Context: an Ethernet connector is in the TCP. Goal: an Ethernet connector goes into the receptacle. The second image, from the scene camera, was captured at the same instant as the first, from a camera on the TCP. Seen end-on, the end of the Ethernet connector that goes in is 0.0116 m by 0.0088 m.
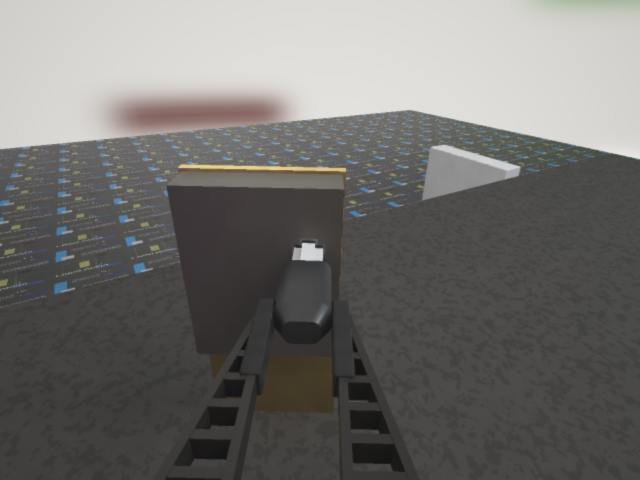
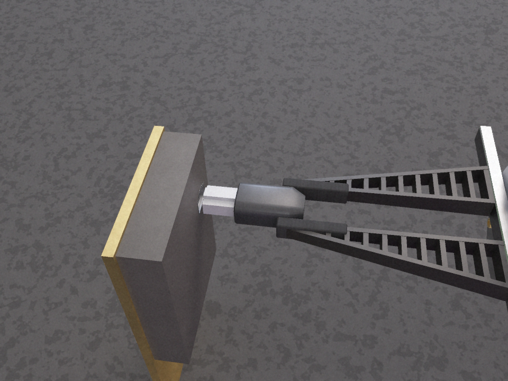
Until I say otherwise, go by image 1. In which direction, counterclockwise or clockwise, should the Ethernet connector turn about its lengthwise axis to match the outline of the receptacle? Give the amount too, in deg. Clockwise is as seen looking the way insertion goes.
0°

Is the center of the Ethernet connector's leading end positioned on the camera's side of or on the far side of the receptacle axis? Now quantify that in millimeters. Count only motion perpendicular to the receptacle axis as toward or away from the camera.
Camera's side, 0.1 mm
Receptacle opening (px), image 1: (308, 252)
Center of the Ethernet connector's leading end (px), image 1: (308, 254)
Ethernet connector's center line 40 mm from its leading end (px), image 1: (302, 320)
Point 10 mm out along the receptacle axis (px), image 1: (307, 265)
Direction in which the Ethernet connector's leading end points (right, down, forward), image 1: [0.02, -0.47, 0.88]
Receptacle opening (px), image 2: (201, 199)
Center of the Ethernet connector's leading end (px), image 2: (205, 199)
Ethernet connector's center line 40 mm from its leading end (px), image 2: (291, 208)
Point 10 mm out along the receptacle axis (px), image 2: (222, 201)
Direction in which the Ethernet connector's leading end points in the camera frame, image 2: [-0.99, -0.10, 0.11]
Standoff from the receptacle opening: 1.7 mm
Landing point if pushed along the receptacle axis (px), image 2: (201, 198)
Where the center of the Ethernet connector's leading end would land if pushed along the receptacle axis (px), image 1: (308, 252)
